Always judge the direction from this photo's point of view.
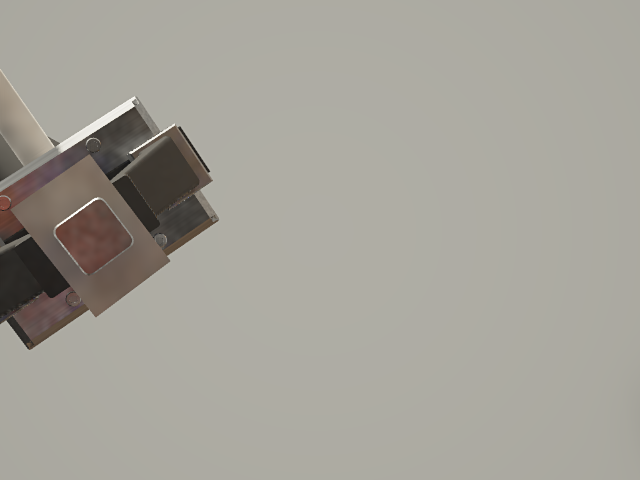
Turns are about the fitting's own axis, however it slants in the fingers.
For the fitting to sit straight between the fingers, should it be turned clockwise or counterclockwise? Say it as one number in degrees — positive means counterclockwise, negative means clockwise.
-2
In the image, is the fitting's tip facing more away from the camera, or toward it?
Toward
